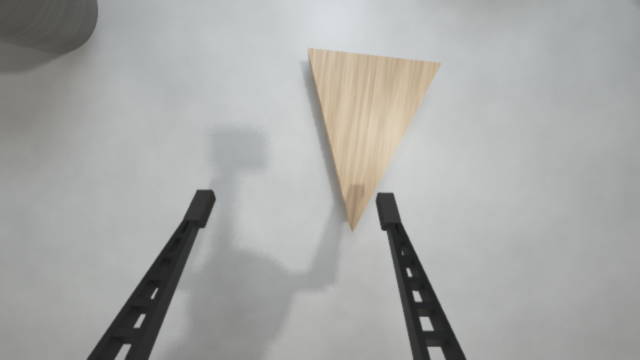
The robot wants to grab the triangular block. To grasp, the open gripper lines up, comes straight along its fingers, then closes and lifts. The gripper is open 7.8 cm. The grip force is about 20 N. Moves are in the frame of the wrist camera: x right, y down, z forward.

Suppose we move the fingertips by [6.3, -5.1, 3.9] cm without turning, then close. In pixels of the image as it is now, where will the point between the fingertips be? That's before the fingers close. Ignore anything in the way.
[401, 110]

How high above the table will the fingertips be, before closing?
1.4 cm

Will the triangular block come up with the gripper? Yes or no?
No

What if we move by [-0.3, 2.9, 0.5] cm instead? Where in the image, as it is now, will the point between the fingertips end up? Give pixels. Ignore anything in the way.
[290, 252]

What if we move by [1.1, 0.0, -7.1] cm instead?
[317, 214]

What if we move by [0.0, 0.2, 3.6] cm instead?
[301, 194]

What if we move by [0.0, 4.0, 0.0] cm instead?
[295, 278]

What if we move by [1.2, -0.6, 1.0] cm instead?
[320, 183]

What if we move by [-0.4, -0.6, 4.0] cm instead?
[294, 182]

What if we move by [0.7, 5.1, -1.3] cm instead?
[309, 314]
